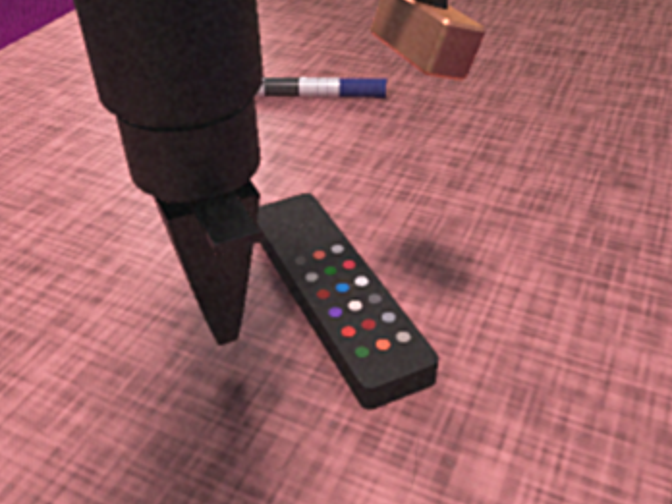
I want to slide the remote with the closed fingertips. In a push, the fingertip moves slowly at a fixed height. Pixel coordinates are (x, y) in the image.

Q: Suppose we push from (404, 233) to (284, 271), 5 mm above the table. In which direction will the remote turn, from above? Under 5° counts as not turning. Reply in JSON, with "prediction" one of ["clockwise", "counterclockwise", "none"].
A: {"prediction": "counterclockwise"}
